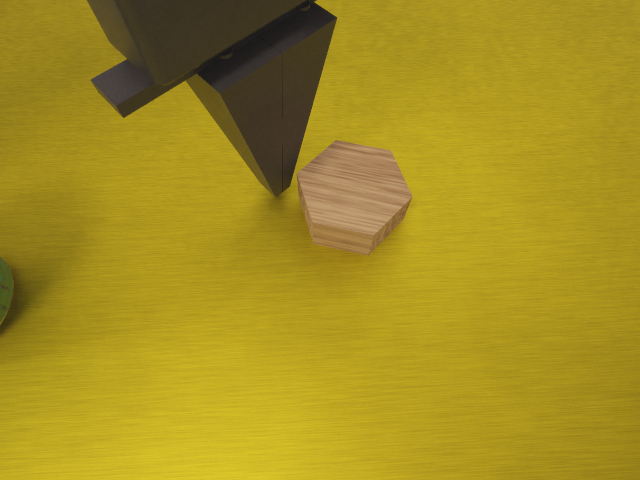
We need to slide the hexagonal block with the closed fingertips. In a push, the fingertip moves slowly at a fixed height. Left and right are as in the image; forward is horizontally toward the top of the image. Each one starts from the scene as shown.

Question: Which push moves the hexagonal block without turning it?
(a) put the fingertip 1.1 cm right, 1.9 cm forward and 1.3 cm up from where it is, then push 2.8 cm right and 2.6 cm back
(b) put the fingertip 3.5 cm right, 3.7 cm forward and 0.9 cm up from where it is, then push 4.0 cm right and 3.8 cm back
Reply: (a)

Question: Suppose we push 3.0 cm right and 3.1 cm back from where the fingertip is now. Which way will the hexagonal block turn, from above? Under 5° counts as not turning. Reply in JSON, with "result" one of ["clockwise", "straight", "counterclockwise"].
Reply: {"result": "counterclockwise"}

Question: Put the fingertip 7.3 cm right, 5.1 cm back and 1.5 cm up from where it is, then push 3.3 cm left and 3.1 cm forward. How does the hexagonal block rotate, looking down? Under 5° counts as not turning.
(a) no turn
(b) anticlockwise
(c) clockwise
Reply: c

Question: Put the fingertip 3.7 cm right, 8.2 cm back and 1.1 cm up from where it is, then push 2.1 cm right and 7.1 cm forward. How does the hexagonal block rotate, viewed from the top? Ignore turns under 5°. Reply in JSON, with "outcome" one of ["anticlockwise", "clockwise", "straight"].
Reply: {"outcome": "anticlockwise"}

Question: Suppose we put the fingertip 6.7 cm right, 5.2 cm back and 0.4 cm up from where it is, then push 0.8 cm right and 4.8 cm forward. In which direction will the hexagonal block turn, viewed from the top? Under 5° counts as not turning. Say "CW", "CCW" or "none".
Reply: CCW

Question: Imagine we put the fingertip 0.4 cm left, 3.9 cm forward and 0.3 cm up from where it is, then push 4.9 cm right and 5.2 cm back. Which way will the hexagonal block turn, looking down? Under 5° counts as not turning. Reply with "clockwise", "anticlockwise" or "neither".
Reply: neither
